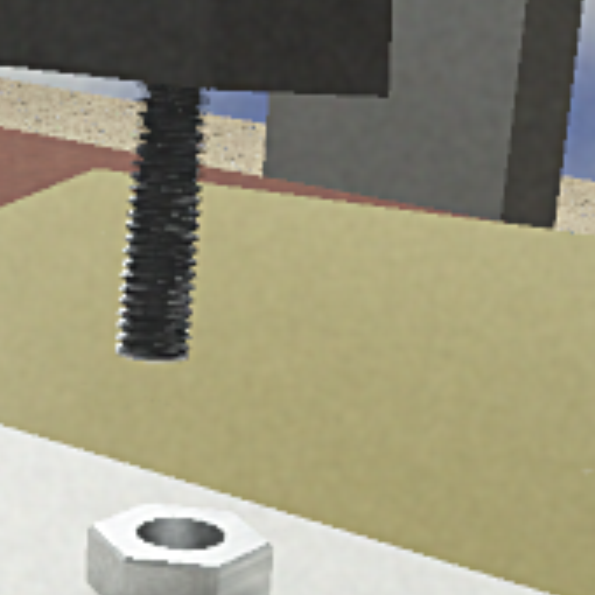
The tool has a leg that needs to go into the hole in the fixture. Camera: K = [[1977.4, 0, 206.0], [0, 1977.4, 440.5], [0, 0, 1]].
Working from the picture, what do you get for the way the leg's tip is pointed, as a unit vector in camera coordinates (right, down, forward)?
[-0.09, 0.97, 0.21]
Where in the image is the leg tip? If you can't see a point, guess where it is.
(152, 356)
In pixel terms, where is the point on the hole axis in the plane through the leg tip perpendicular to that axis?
(192, 363)
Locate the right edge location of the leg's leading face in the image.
(189, 359)
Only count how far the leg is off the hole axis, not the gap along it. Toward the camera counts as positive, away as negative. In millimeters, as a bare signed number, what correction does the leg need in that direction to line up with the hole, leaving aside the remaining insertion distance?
1.2
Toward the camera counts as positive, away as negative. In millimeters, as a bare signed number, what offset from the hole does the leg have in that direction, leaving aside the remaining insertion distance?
-1.2
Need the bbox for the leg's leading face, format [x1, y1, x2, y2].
[115, 349, 189, 363]
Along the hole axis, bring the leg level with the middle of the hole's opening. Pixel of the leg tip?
(141, 525)
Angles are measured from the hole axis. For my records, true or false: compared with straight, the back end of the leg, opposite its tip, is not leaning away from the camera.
False
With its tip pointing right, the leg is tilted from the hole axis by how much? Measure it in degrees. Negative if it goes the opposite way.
-1
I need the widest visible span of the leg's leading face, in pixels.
74 px
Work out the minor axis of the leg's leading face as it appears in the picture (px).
12 px
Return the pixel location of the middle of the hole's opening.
(180, 533)
